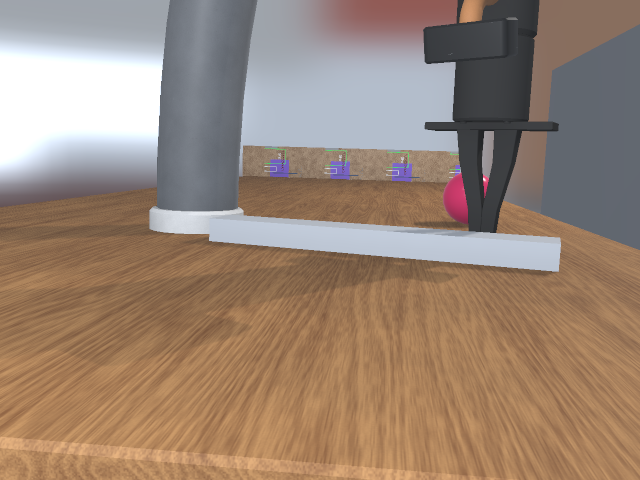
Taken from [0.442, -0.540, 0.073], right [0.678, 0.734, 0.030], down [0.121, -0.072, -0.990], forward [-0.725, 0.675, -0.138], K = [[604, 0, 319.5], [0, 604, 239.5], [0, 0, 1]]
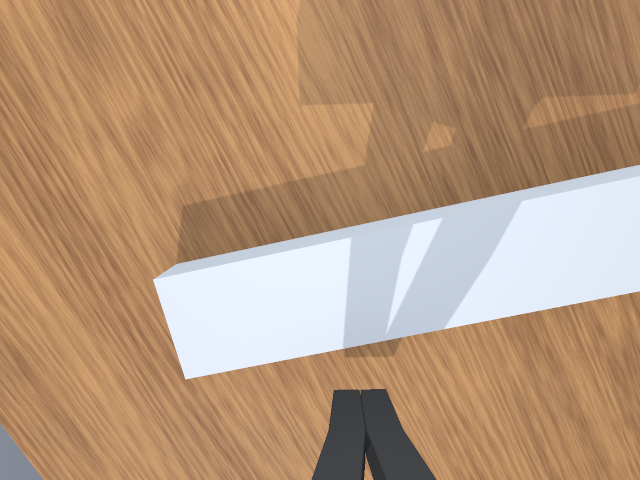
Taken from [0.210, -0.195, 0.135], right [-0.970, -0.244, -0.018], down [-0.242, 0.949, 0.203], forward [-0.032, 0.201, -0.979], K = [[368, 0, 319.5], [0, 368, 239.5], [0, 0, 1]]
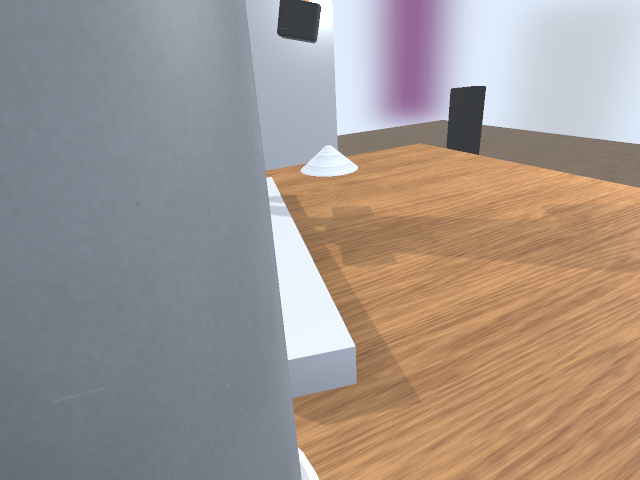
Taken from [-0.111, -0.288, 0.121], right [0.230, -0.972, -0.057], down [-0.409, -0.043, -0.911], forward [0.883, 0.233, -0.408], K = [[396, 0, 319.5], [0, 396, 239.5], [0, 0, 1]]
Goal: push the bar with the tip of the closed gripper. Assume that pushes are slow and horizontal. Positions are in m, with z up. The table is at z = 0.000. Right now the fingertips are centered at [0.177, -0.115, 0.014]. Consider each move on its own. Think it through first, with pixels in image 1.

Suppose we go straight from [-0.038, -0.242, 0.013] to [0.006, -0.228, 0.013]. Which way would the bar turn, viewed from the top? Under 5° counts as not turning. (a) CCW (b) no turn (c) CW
Center of mass: [373, 239]
Path: [202, 218] to [243, 222]
The line of the push goes through the center of mass.
That leaves almost no lever to turn it.
Answer: b

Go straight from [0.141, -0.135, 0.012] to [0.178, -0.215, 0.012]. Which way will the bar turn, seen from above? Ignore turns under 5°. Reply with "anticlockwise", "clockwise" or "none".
Center of mass: [373, 239]
Path: [431, 234] to [404, 248]
Looking along the push, its line passes 0.037 m left of the center of mass.
Pushing on the left turns it clockwise.
Answer: clockwise

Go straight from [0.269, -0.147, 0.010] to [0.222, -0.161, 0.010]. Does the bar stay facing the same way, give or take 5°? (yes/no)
Center of mass: [373, 239]
Path: [577, 260] to [502, 252]
The line of the push goes through the center of mass.
That leaves almost no lever to turn it.
Answer: yes
